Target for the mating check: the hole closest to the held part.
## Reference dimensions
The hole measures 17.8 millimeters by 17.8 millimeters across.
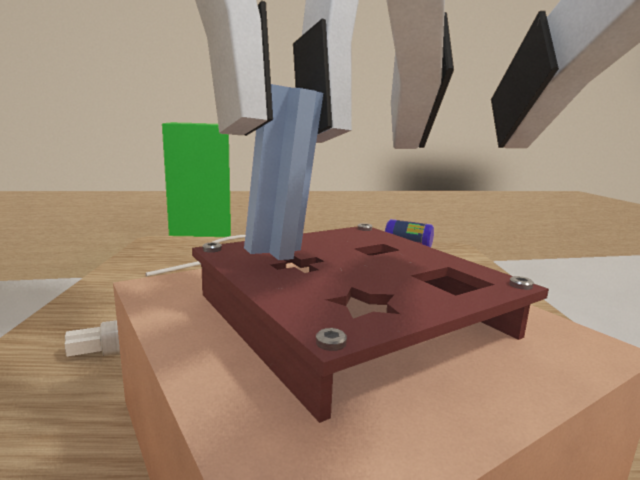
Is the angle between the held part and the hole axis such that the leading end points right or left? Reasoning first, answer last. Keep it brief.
Leading end at [272, 249]
30 mm back along its center line: [284, 153]
If it were straight, that would be at [273, 152]
The difference has a component of 11.1 px right
At about 3.41 px/mm, that's 11.1 / 3.41 = 3.3 mm
Its tail end leans asin(3.3 / 30) = 6° that way, so its leading end points left
Final answer: left
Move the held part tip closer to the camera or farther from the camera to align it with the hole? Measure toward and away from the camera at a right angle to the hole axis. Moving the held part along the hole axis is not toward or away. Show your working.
Leading end at [272, 249], hole at [297, 263]
Gap along the axis ≈ 5.4 mm
Pushed straight in, it lands at [272, 265]
Its miss has a component of 2.7 px closer to the camera
Scale that way ≈ 1.02 px/mm
Offset = 2.7 / 1.02 = 2.6 mm
Final answer: farther
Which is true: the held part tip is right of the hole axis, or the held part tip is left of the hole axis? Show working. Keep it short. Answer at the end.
Leading end at [272, 249], hole at [297, 263]
Gap along the axis ≈ 5.4 mm
Pushed straight in, it lands at [272, 265]
Its miss has a component of 24.9 px left
Scale that way ≈ 3.11 px/mm
Offset = 24.9 / 3.11 = 8.0 mm
Final answer: left
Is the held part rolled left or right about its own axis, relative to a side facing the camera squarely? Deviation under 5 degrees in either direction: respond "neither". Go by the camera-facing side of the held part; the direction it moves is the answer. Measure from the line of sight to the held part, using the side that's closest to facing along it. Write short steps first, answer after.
Across its leading end, its midline runs from [247, 251] to [296, 247]
Square to the camera, that would run from [245, 246] to [300, 252]
So it's rolled about 29° right
Final answer: right
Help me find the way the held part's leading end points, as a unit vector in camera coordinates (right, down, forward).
[-0.15, 0.94, 0.30]
